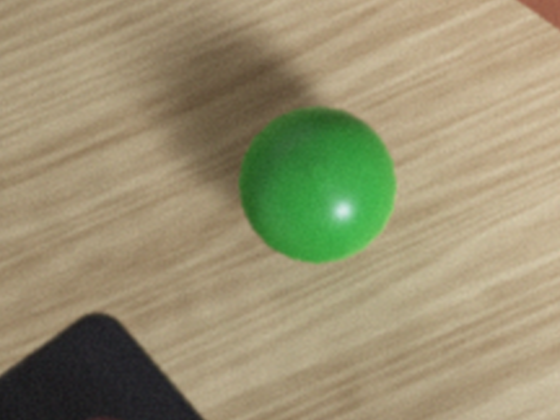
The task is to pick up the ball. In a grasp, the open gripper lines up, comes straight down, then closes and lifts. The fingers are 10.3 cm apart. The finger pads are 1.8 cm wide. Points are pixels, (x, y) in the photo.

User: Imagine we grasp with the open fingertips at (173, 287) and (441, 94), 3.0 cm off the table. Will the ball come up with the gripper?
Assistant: Yes.
